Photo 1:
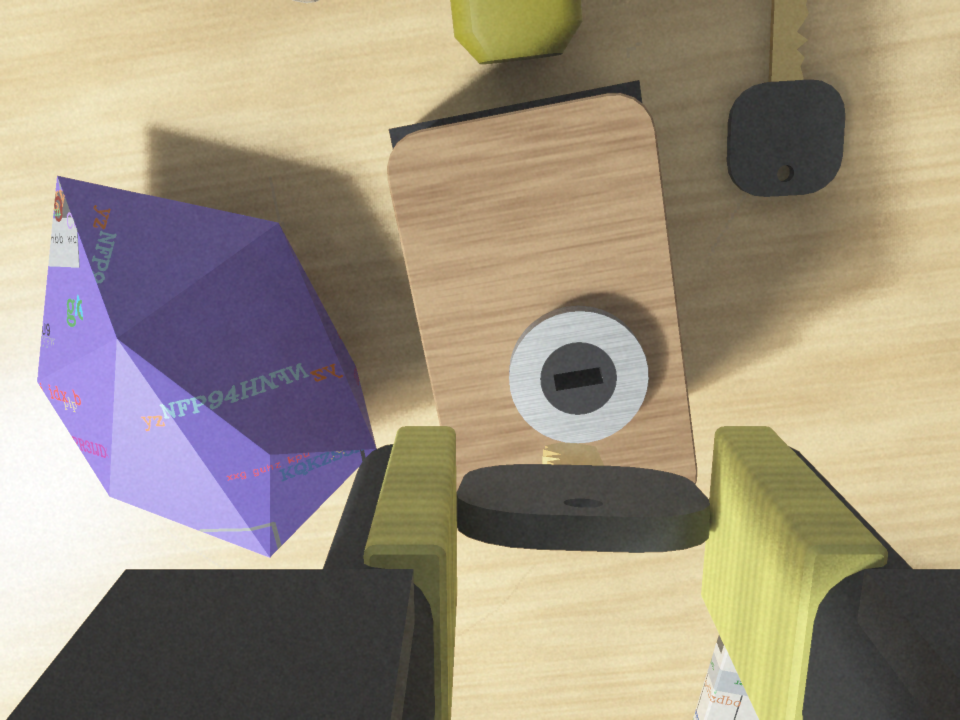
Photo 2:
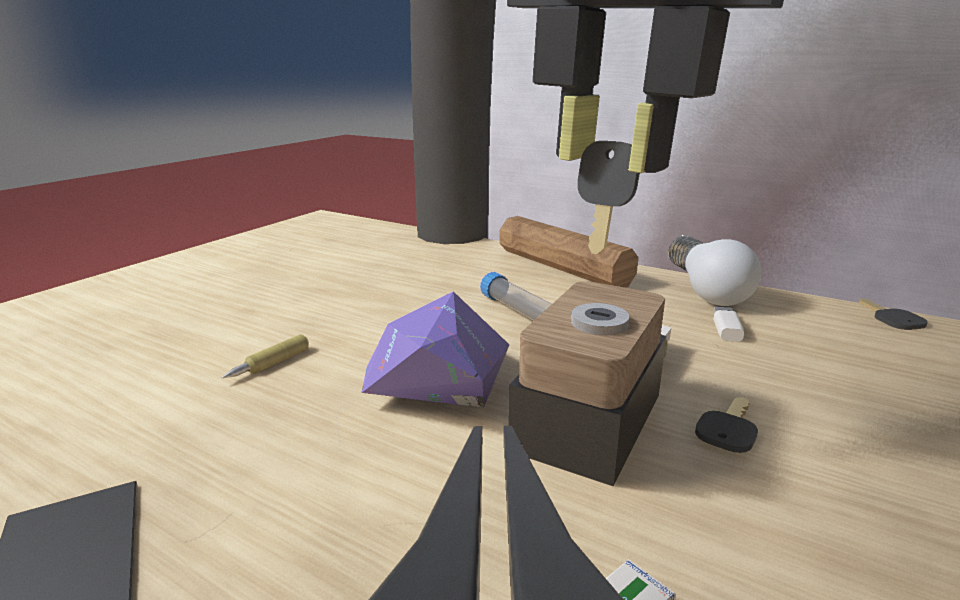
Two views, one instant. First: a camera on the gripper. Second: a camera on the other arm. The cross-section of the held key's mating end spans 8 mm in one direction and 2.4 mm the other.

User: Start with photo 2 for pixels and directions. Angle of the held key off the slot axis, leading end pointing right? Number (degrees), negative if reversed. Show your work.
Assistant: Leading end at (595,253)
30 mm back along its center line: (606,183)
If it were straight, that would be at (600,184)
The difference has a component of 6.1 px right
At about 2.44 px/mm, that's 6.1 / 2.44 = 2.5 mm
Its rear end leans asin(2.5 / 30) = 5° that way, so its leading end points left
So: -5
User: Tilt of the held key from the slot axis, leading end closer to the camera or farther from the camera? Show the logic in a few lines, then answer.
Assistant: Leading end at (595,253)
30 mm back along its center line: (606,183)
If it were straight, that would be at (600,184)
The difference has a component of 3.1 px farther from the camera
At about 0.49 px/mm, that's 3.1 / 0.49 = 6.3 mm
Its rear end leans asin(6.3 / 30) = 12° that way, so its leading end points closer to the camera
So: Closer
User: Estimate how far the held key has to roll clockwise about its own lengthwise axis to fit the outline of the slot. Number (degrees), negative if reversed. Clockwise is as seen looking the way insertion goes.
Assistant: -11
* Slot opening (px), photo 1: (578,378)
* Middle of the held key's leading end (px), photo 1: (567,450)
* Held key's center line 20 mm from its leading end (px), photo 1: (573,476)
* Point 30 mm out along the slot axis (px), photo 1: (592,440)
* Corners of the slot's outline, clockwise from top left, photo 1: (553,374), (601,366), (603,383), (556,390)
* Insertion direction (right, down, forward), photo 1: [0.04, -0.29, 0.96]
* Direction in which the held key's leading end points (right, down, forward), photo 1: [0.07, -0.06, 1.00]
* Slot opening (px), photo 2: (600,314)
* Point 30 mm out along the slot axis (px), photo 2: (605,250)
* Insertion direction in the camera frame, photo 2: [0.01, 0.92, 0.39]
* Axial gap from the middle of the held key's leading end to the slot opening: 28.5 mm
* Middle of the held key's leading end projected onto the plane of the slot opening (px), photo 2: (590,313)
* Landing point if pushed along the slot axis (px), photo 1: (558,390)
